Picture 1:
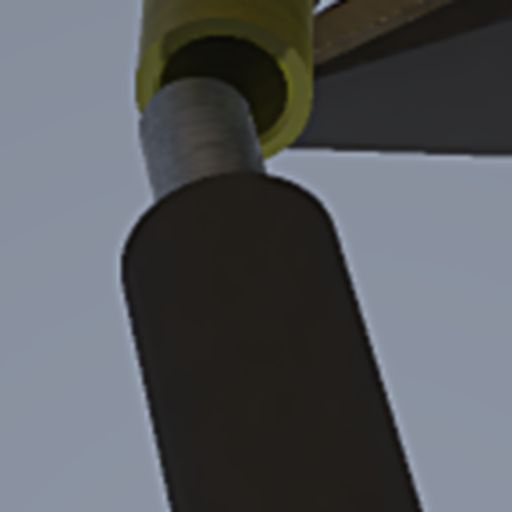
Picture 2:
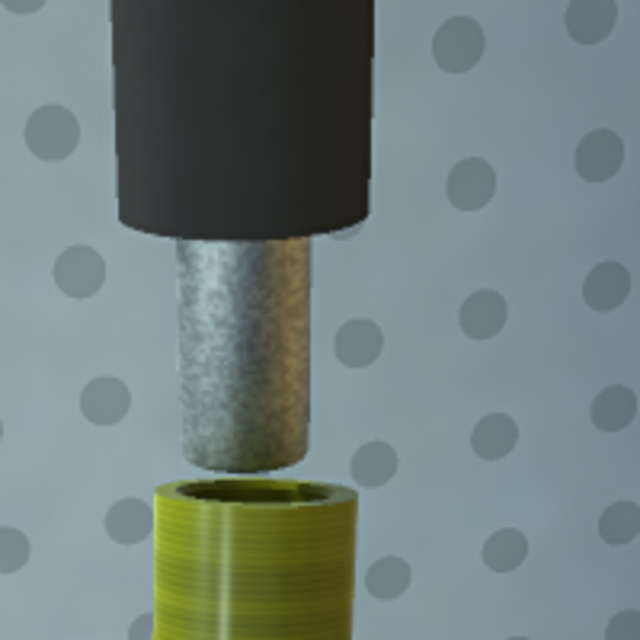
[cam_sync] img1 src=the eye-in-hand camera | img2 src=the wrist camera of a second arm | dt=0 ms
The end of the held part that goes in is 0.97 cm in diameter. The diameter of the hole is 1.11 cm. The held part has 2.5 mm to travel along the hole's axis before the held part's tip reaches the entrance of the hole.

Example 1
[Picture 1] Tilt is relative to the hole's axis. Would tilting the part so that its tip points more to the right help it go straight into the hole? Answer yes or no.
yes

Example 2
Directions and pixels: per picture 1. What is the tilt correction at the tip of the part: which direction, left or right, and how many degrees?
Right, 12°

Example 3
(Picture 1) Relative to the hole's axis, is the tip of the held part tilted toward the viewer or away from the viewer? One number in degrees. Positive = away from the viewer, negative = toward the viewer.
0

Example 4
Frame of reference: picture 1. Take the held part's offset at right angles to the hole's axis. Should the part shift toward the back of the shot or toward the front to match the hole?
Toward the front

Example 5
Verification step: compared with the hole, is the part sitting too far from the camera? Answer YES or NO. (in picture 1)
YES

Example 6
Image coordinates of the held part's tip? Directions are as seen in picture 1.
[193, 123]

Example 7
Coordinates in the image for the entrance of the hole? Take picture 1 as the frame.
[223, 94]

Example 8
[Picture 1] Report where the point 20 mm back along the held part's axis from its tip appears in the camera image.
[234, 280]

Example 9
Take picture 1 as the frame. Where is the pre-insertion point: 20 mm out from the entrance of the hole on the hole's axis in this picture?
[214, 248]

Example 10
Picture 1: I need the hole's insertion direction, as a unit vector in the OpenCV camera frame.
[0.01, -0.80, 0.59]

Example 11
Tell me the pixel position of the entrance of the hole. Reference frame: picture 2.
[256, 491]

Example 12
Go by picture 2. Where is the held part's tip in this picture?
[244, 452]

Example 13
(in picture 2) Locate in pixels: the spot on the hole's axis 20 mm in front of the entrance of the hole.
[264, 210]

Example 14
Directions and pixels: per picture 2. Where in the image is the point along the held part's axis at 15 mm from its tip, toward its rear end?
[243, 251]

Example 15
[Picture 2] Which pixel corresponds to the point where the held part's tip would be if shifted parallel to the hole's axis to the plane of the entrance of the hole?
[243, 486]

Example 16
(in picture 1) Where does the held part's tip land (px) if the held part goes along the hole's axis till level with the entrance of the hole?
[195, 104]
